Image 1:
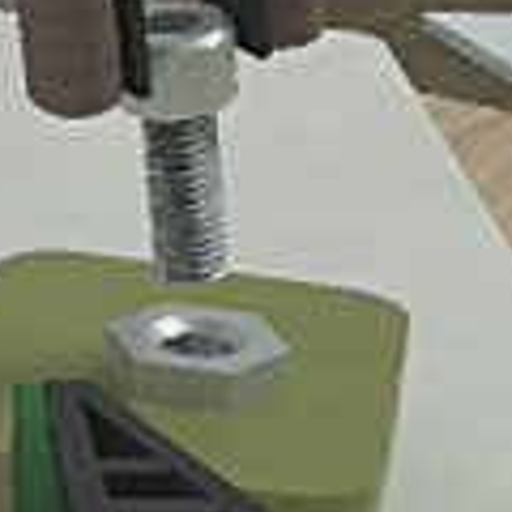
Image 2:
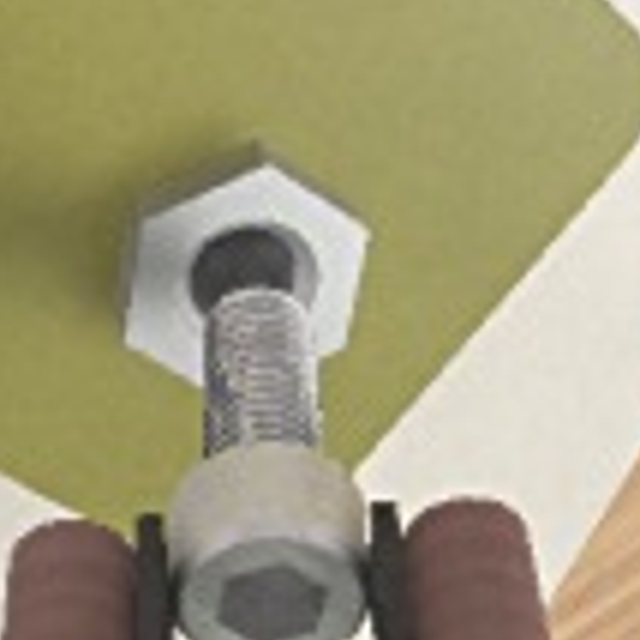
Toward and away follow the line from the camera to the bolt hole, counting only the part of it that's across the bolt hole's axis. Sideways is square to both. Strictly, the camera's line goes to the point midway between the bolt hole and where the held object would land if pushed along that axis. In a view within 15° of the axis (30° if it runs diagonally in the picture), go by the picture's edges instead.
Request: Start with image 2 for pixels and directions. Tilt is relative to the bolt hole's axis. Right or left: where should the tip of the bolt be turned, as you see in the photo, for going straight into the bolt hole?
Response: left

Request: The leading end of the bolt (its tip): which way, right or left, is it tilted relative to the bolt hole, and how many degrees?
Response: Right, 13°

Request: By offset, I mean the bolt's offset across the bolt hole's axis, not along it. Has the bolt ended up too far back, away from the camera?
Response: No

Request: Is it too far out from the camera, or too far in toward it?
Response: Too far in toward the camera, 1 mm.
